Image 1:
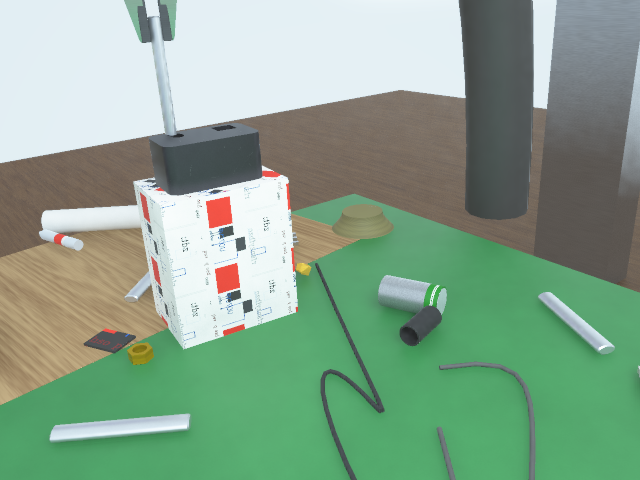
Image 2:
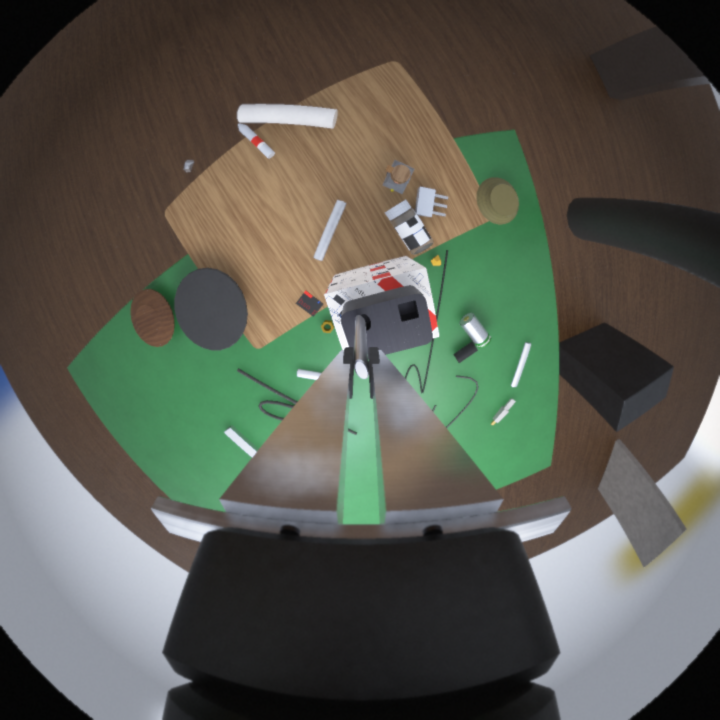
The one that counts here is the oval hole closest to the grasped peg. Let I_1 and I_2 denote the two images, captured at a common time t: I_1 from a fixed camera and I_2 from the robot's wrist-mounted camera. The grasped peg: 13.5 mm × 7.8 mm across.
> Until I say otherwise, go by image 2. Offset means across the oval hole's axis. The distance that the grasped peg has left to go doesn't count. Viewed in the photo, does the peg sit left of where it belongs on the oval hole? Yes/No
Yes
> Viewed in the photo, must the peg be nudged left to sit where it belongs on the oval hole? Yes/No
No
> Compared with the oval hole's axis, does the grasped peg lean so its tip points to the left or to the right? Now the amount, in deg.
0.0°
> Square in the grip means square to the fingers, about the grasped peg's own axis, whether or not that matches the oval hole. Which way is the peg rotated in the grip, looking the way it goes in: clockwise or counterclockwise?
counterclockwise
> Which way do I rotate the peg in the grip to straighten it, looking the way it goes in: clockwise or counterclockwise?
clockwise
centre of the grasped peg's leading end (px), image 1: [171, 134]
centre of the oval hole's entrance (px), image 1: [176, 135]
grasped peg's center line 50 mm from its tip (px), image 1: [161, 66]
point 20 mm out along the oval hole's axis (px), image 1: [173, 108]
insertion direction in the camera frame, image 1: [0.05, 0.92, 0.38]
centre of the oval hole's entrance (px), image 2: [365, 322]
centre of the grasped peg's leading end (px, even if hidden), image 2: [360, 321]
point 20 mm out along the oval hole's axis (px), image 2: [365, 330]
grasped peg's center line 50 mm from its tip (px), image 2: [360, 345]
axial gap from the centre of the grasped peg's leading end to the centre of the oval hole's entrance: 1 mm
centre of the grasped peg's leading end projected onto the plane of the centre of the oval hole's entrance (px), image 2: [360, 321]
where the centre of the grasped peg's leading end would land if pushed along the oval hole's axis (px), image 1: [171, 135]
